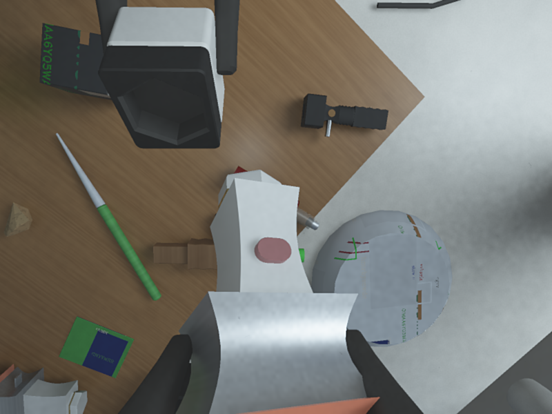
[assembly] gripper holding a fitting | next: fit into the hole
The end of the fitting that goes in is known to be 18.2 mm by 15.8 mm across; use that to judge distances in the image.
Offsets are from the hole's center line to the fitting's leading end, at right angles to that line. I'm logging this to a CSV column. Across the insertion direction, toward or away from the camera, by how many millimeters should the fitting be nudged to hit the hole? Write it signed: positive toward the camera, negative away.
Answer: 12.8
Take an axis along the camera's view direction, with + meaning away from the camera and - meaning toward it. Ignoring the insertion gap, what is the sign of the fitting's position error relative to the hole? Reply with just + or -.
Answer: +
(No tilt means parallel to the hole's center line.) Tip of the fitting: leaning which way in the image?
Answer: Left
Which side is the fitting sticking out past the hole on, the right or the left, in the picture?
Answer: right
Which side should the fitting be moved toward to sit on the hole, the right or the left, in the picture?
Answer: left
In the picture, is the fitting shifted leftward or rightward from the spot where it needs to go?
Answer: It's shifted rightward.
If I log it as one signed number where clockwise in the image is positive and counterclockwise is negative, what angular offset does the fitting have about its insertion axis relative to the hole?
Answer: 21°
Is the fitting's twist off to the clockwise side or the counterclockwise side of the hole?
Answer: clockwise
